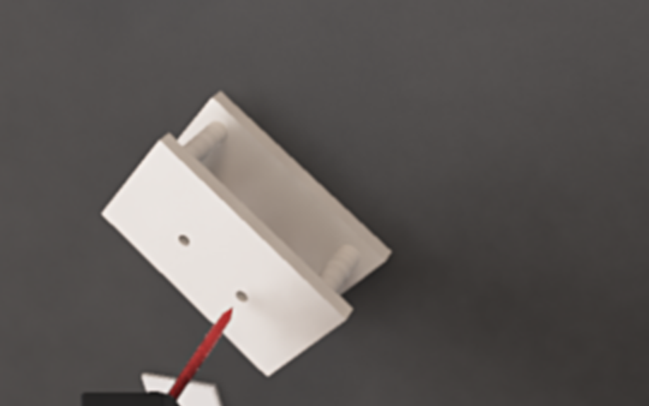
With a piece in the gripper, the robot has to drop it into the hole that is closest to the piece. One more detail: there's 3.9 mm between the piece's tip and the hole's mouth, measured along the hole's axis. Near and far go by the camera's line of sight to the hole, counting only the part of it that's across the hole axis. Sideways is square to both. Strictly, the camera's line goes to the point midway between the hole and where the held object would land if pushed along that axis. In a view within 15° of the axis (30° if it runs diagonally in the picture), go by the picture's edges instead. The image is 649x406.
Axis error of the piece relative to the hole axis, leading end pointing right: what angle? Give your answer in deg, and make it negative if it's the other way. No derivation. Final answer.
-4

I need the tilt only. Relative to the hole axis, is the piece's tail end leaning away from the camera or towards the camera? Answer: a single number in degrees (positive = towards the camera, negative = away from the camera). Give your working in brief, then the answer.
If it were straight, the piece would be seen about 46° from end-on
It's seen about 41° from end-on
Its tail end leans 46 - 41 = 5° towards the camera, so its leading end points away from the camera
Answer: +5

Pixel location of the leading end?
[232, 307]

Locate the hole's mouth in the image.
[241, 296]

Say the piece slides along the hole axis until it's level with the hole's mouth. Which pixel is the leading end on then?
[241, 296]

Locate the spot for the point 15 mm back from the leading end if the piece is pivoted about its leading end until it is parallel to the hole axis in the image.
[195, 351]

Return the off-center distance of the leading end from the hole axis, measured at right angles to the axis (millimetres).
0.1
